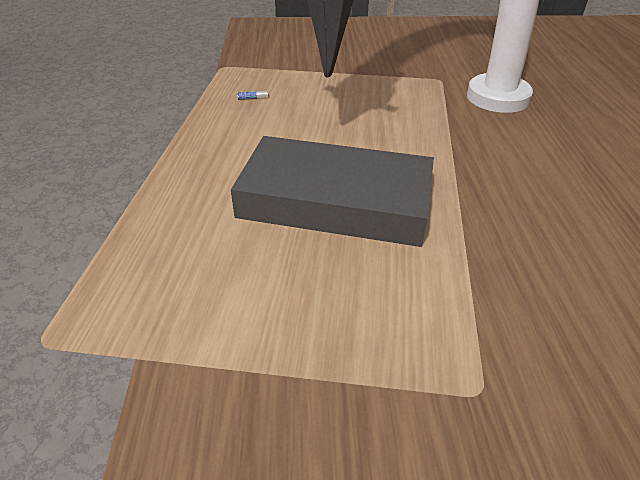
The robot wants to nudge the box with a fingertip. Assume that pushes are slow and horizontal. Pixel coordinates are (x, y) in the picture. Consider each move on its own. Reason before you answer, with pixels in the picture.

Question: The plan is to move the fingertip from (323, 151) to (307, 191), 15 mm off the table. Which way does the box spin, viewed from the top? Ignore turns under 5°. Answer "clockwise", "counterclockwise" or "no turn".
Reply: Center of mass: (336, 187)
Looking along the push, its line passes 30 mm right of the center of mass.
Pushing on the right turns it counterclockwise.
Answer: counterclockwise

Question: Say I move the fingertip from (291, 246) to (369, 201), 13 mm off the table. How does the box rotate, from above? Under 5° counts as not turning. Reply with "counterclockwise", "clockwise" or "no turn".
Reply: Center of mass: (336, 187)
Looking along the push, its line passes 36 mm right of the center of mass.
Pushing on the right turns it counterclockwise.
Answer: counterclockwise

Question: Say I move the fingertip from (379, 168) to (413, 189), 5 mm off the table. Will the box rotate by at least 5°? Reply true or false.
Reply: Center of mass: (336, 187)
Looking along the push, its line passes 76 mm left of the center of mass.
Pushing on the left turns it clockwise.
Answer: true

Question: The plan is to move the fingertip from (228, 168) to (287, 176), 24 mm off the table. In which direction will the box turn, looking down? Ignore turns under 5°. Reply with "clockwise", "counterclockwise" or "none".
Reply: Center of mass: (336, 187)
The line of the push goes through the center of mass.
That leaves almost no lever to turn it.
Answer: none
